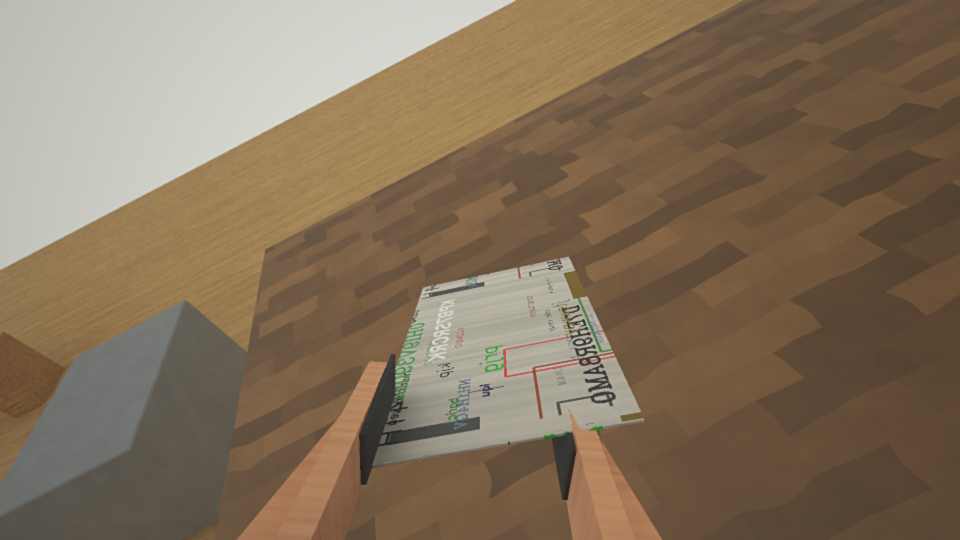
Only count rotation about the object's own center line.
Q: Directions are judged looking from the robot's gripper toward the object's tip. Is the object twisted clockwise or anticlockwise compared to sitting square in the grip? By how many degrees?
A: anticlockwise, 17.3°
